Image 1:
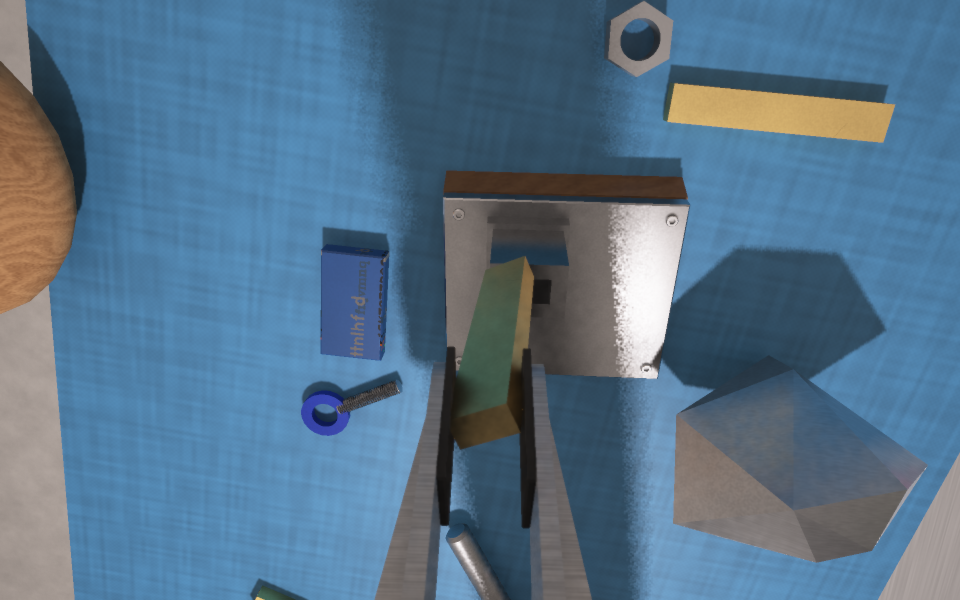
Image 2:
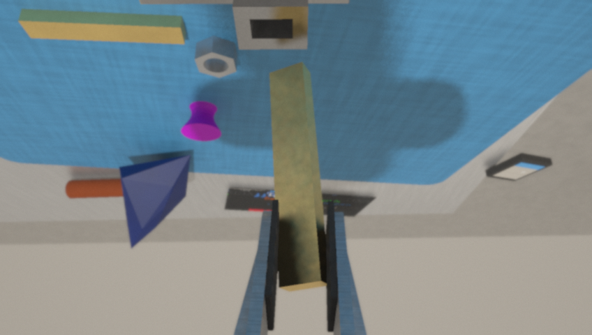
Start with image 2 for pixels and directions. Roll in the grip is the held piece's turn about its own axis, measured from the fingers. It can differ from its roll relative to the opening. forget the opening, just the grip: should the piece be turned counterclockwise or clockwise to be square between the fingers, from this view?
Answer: clockwise

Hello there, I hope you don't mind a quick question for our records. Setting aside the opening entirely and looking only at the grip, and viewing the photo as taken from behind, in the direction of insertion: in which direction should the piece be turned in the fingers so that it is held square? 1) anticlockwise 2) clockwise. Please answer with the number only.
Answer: 2

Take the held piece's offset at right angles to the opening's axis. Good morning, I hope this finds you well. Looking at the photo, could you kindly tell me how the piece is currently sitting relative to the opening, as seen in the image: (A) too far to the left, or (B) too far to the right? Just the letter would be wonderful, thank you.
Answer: B

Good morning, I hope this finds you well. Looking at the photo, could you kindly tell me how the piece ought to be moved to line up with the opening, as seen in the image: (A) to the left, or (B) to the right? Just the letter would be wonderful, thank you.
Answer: A

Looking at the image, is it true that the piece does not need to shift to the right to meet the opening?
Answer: Yes

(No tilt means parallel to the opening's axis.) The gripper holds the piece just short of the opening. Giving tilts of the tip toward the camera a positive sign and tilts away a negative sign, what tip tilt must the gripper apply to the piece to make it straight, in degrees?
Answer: -4°

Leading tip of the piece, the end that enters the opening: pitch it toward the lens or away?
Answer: Away

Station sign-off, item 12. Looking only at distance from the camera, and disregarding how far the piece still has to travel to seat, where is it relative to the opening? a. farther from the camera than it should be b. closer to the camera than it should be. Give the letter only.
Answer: a

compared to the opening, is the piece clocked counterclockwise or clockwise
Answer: counterclockwise

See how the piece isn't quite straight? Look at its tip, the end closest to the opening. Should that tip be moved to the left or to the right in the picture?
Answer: Right
